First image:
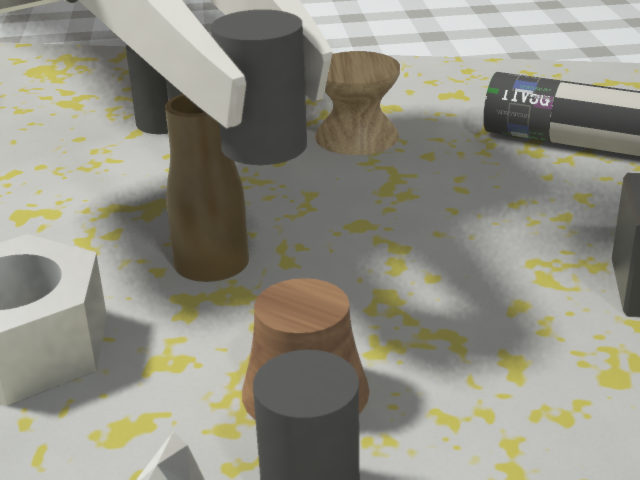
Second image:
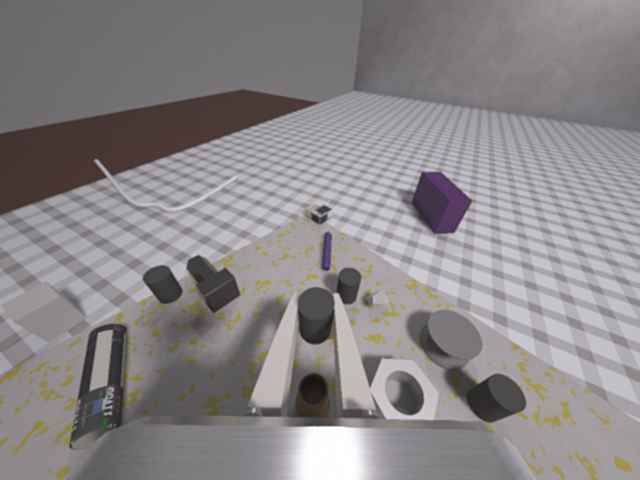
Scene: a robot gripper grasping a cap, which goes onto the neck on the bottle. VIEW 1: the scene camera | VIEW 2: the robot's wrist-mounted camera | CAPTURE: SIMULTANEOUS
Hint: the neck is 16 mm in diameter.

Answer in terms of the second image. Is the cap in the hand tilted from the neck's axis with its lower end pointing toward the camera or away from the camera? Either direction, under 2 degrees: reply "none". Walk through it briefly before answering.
If it were straight, the cap would be seen about 27° from end-on
It's seen about 27° from end-on
Its top leans 27 - 27 = 0°
Answer: none

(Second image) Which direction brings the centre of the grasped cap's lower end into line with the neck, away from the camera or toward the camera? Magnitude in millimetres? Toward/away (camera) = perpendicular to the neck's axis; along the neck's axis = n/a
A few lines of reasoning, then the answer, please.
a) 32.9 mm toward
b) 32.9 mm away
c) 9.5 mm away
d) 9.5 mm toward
The second image: lower end at [315, 328], neck at [313, 389]
The first image: lower end at [264, 146], neck at [196, 103]
Let g be the gap along the axis, d the offset away from the second image's camera, and s the offset to the right in the second image
s ≈ -0.2 mm
In the second image it looks 31.9 mm out along the axis: 0.25 g + 0.97 d = 31.9
In the first image it looks -11.4 mm out along the axis: 0.92 g - 0.35 d - 0.18 s = -11.4
Solving: g = 0.1 mm, d = 32.9 mm
Answer: a

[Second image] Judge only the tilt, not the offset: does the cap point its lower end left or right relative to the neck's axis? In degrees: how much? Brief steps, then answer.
Lower end at [315, 328]
20 mm back along its center line: [315, 311]
If it were straight, that would be at [315, 311]
The difference has a component of 0.0 px left
At about 1.75 px/mm, that's 0.0 / 1.75 = 0.0 mm
Its top leans asin(0.0 / 20) = 0° that way
Answer: 0 degrees
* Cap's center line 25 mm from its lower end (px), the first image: [258, 45]
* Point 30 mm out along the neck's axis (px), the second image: [314, 368]
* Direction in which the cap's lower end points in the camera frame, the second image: [-0.05, 0.75, 0.67]
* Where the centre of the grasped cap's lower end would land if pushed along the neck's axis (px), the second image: [315, 328]
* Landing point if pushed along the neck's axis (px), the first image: [264, 146]

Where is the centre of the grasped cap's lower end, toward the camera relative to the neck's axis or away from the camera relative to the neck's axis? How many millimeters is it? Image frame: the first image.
Toward, 28.9 mm

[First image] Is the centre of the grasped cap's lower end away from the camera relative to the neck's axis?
No
